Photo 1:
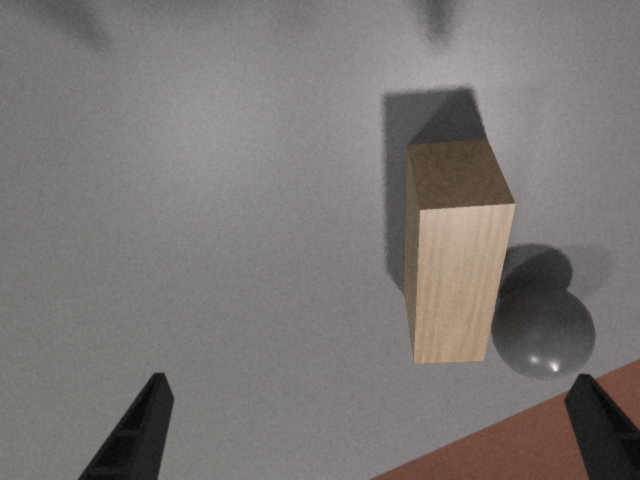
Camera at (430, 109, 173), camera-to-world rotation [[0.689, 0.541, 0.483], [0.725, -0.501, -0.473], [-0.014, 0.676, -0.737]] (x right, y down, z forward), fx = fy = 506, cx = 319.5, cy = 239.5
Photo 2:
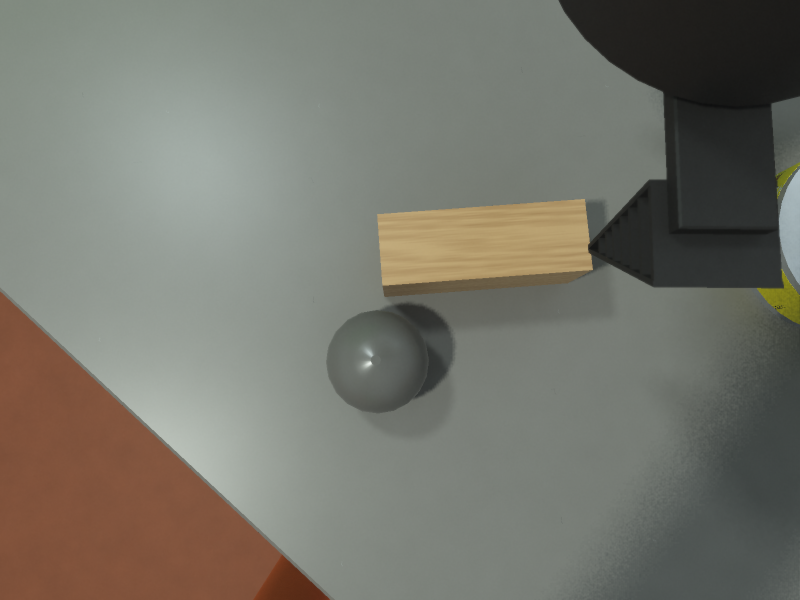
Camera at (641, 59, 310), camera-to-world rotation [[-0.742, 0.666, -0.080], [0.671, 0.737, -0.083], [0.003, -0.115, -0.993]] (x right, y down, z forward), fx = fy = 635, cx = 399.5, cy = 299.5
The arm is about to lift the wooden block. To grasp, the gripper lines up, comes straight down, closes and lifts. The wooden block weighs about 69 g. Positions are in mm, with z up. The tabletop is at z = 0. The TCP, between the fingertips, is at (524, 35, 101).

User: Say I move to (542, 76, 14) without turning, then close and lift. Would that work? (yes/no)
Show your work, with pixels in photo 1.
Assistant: Open fingertips: (328, 159) and (616, 157)
Their height above the table: 14 mm
Way in: clear.
The fingers overlap it by 27 mm from their tips.
Width at the pads: 30 mm
Once gripped, the pads press on it head-on.
Weight: about 69 g
Center of mass: (447, 260), 44 mm horizontally from the middle of where it's gripped
The pads can hold that.
Answer: yes

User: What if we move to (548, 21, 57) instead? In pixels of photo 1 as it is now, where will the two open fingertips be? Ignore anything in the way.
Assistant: (229, 321) and (520, 322)

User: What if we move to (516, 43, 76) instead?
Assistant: (182, 288) and (555, 288)

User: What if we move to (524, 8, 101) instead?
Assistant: (115, 419) and (480, 421)

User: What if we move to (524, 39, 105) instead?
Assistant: (174, 393) and (590, 395)

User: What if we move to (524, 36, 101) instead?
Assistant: (170, 385) and (572, 386)

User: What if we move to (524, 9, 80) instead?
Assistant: (136, 359) and (468, 360)

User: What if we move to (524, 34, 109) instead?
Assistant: (159, 416) and (578, 418)
